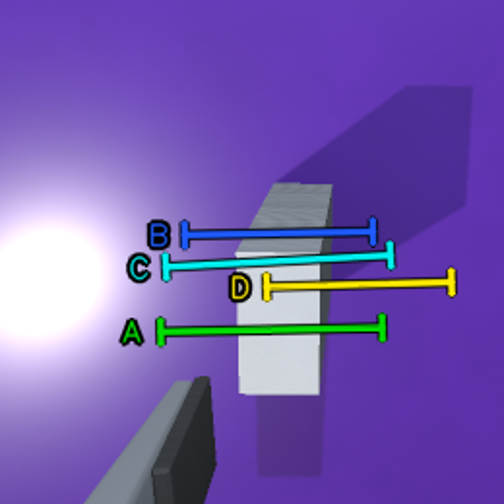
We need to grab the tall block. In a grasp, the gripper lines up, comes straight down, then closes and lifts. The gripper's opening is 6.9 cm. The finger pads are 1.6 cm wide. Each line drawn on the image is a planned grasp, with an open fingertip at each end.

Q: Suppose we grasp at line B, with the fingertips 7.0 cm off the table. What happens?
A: It's held firmly, and lifts cleanly.
